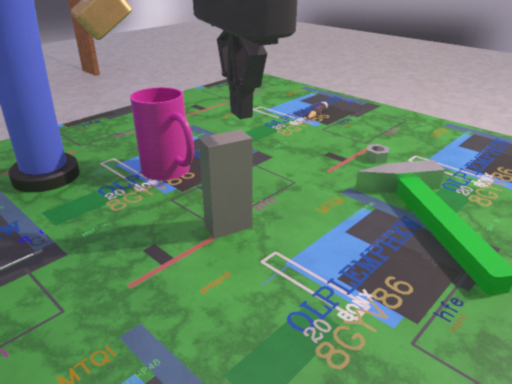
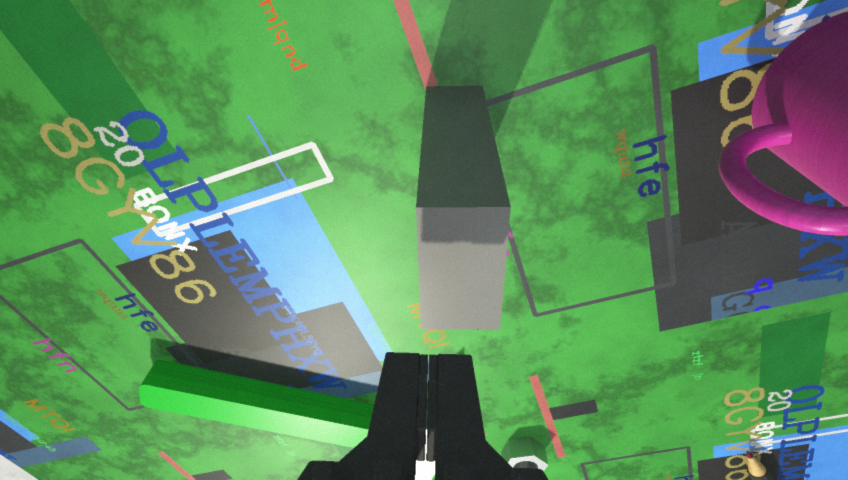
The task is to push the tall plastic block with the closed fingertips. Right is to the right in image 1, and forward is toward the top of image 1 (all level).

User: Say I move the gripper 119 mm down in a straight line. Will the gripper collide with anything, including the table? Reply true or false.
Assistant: true
